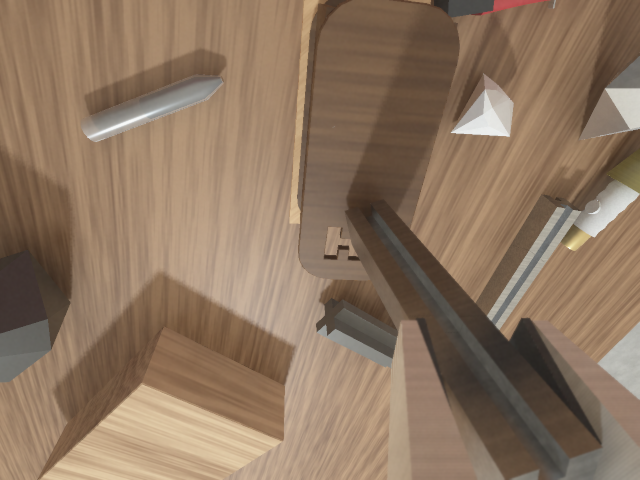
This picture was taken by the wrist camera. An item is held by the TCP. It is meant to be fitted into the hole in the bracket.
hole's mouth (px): (345, 244)
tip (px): (367, 222)
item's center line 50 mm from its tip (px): (431, 317)
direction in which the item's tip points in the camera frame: [-0.19, -0.48, 0.86]
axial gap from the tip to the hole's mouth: 2.1 mm
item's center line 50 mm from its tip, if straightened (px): (402, 333)
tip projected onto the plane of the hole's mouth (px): (366, 219)
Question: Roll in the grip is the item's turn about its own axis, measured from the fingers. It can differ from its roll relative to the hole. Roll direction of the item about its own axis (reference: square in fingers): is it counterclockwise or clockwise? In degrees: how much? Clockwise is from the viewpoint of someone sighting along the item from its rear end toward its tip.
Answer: counterclockwise, 13°
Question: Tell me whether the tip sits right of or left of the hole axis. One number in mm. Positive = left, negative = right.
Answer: -9.6
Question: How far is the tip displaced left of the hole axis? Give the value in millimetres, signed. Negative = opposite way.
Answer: -9.6
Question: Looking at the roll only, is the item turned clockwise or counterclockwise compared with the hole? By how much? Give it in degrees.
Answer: counterclockwise, 19°
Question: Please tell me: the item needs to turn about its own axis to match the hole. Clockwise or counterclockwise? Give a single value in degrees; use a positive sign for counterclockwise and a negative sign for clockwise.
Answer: -19
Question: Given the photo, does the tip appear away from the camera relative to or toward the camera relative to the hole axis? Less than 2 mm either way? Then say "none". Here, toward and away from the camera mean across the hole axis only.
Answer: toward
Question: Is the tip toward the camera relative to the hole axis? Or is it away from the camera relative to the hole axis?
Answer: toward
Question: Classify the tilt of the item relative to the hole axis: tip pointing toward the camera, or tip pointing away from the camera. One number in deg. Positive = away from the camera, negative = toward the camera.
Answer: 3
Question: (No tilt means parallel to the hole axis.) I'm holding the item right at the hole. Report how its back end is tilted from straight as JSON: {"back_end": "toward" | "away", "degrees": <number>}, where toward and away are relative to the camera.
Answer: {"back_end": "toward", "degrees": 3}
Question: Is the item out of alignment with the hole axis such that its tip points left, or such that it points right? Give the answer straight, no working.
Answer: left
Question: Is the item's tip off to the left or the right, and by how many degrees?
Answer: The left, 8°
